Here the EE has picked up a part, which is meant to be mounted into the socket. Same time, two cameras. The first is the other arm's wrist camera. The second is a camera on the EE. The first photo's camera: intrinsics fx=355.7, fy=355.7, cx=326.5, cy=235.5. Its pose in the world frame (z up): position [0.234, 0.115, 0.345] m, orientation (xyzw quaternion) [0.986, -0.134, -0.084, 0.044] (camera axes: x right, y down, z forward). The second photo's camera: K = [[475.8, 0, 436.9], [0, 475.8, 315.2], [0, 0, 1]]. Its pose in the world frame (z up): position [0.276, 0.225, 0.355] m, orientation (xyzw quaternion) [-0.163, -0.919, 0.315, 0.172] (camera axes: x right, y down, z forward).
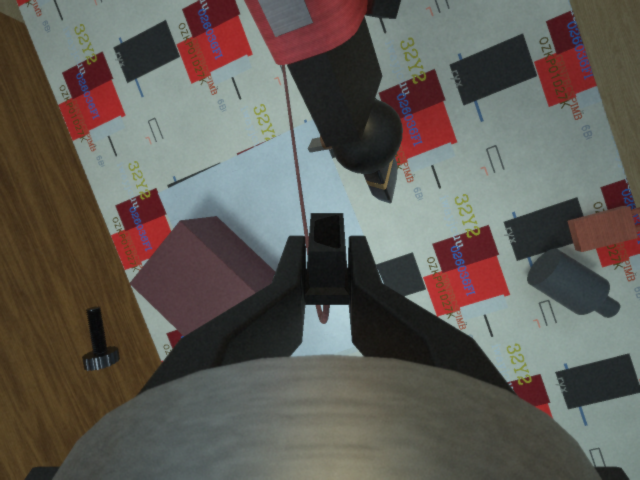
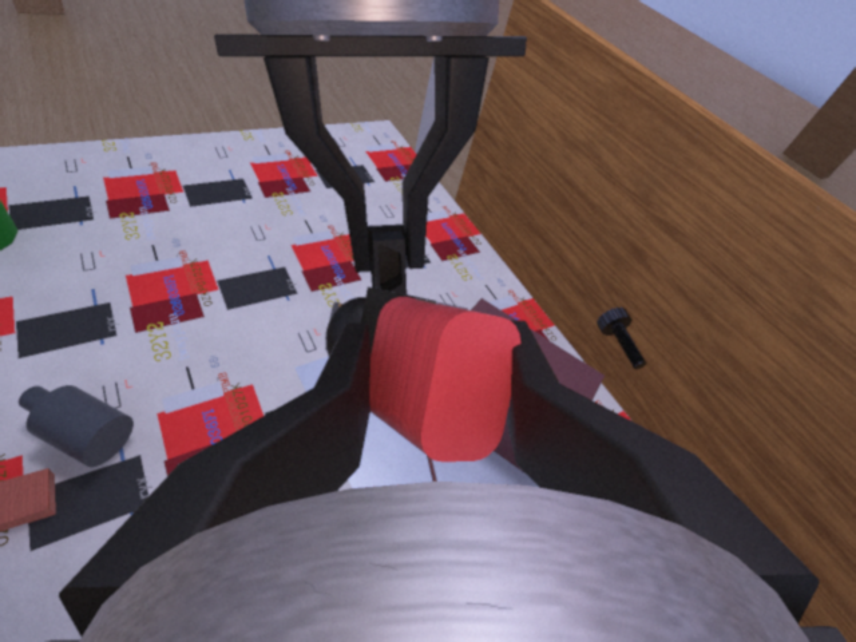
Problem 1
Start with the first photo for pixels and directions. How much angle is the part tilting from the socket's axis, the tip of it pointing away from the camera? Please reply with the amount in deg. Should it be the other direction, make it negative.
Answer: 13

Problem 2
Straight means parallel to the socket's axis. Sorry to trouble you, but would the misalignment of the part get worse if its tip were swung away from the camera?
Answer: Yes

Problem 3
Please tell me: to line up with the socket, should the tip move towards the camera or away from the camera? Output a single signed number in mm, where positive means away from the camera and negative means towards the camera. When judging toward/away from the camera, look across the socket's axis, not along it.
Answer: -21.6

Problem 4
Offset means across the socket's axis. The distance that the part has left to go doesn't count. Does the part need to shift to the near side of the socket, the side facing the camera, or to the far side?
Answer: near

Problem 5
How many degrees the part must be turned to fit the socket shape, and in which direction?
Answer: 19° counterclockwise

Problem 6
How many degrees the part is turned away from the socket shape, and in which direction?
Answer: 19° clockwise

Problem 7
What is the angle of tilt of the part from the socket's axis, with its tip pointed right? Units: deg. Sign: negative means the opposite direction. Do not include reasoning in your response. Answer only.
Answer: 21

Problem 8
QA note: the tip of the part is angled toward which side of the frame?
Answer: Right
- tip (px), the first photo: [387, 190]
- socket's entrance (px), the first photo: [327, 230]
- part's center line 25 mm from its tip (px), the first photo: [366, 135]
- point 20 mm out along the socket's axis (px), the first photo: [327, 176]
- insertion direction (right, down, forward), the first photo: [0.00, 0.81, 0.58]
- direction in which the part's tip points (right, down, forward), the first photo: [0.39, 0.63, 0.67]
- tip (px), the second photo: [335, 325]
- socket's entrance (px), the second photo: [390, 269]
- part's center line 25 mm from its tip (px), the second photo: [360, 336]
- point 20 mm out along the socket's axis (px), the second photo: [394, 285]
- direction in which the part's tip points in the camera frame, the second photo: [-0.52, -0.14, 0.84]
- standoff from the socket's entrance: 4.7 mm
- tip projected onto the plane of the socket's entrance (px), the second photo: [336, 320]
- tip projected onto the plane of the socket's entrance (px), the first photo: [385, 201]

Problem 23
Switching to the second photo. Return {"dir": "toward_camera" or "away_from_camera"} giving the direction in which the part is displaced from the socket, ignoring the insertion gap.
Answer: {"dir": "away_from_camera"}
